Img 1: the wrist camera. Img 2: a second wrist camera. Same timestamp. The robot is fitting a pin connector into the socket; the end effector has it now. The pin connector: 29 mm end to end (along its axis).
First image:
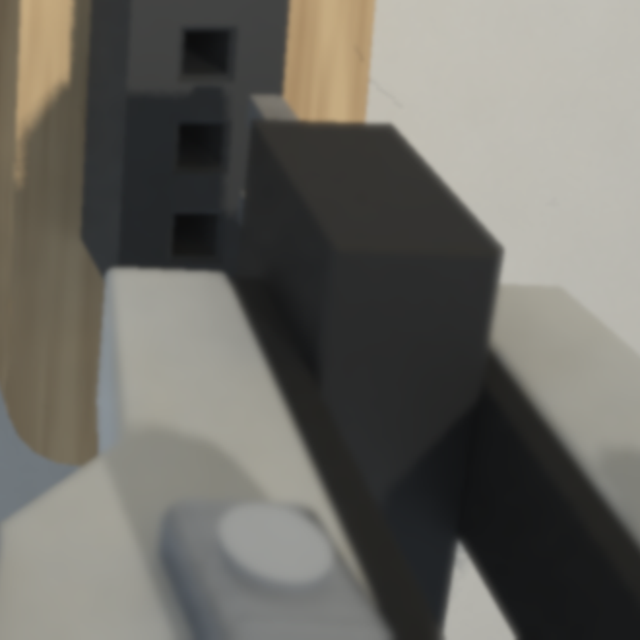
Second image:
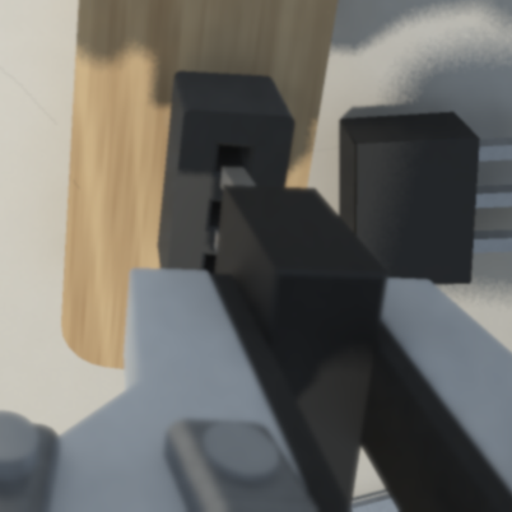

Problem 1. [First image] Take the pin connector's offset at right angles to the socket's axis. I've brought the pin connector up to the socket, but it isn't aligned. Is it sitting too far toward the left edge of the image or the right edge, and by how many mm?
The right edge, 1.4 mm
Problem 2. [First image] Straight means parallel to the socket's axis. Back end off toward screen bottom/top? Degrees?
Toward screen bottom, 5°
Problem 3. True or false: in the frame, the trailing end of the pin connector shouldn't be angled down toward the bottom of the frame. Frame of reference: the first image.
True
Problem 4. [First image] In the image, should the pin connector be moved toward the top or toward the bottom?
Top
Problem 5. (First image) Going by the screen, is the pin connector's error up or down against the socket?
The error is down on the screen.
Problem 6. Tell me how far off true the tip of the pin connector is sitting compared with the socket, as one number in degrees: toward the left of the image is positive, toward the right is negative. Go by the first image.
-6°
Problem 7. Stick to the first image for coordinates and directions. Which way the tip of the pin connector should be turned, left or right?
It should be turned to the left.
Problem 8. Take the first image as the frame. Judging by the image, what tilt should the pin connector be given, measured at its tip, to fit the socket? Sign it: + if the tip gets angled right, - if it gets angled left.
-6°
